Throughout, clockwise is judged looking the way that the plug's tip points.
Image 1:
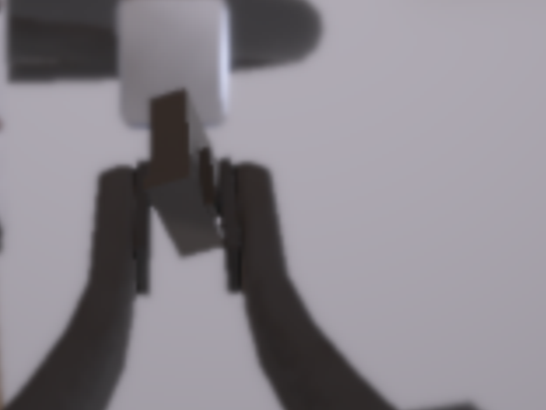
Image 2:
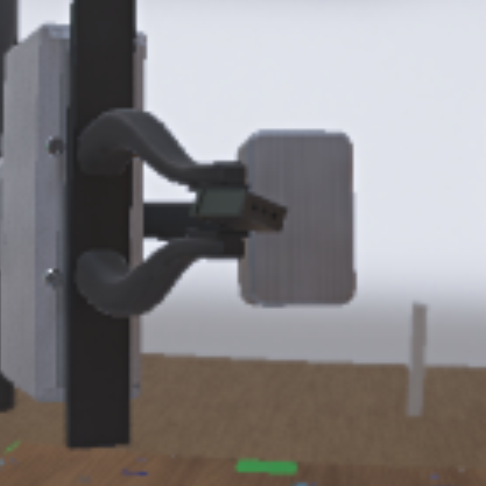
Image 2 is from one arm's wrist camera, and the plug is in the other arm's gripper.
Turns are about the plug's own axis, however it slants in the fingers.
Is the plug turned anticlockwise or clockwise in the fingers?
anticlockwise
